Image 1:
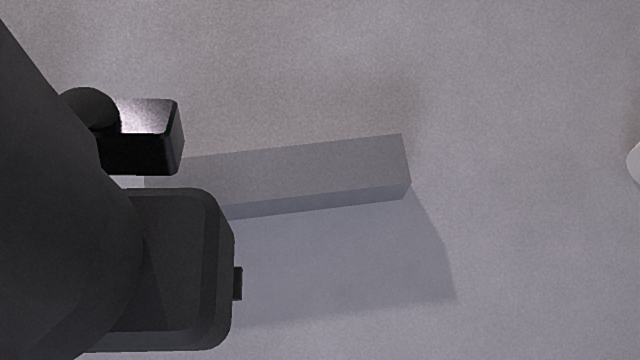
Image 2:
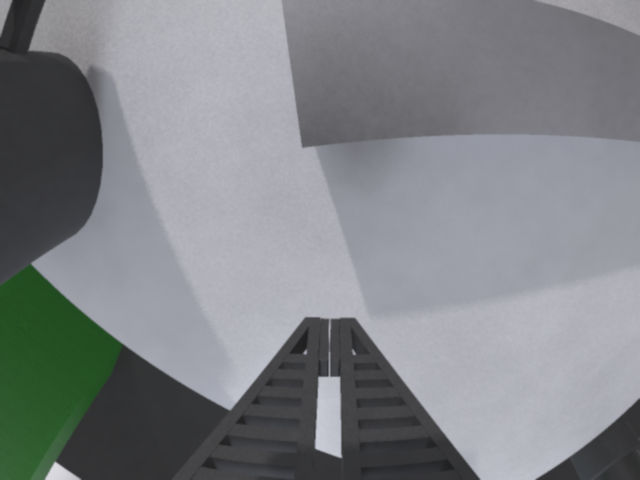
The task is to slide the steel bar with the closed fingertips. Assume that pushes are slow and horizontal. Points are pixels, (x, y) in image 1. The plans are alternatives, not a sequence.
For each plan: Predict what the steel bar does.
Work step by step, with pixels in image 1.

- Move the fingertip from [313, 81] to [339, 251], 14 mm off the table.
Center of mass: [279, 181]
Looking along the push, its line passes 28 mm left of the center of mass.
Pushing on the left turns it clockwise.
Answer: It slides, and turns clockwise by about 45° (seen from above).

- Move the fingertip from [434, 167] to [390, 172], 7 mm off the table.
Center of mass: [279, 181]
The line of the push goes through the center of mass.
That leaves almost no lever to turn it.
Answer: It slides along with almost no turn.

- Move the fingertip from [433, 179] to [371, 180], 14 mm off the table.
Center of mass: [279, 181]
Looking along the push, its line passes 1 mm right of the center of mass.
That leaves almost no lever to turn it.
Answer: It slides along with almost no turn.
